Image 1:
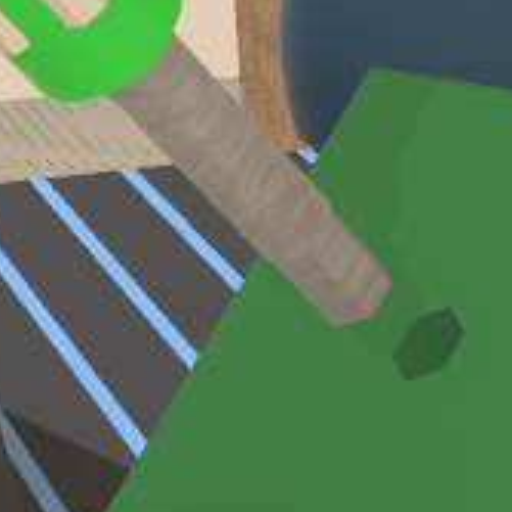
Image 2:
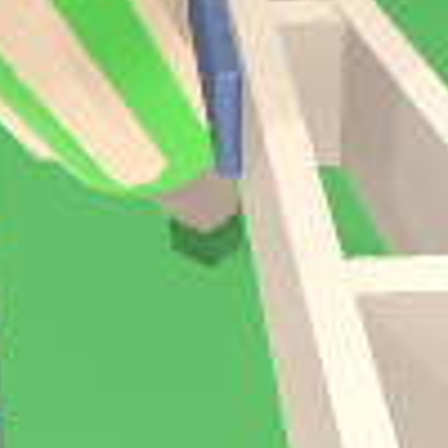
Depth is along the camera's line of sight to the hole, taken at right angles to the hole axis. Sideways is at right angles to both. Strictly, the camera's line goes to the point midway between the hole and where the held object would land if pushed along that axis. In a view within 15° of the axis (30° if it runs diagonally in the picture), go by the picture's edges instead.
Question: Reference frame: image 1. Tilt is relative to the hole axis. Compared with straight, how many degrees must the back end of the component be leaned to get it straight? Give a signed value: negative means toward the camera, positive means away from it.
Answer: +6°

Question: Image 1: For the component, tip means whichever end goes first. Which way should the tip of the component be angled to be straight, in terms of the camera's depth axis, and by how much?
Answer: Toward the camera, 6°

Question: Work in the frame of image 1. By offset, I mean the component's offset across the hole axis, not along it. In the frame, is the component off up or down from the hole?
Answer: down

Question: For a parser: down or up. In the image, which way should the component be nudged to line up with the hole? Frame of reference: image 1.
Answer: up

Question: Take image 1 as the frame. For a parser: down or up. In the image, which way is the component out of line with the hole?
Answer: down
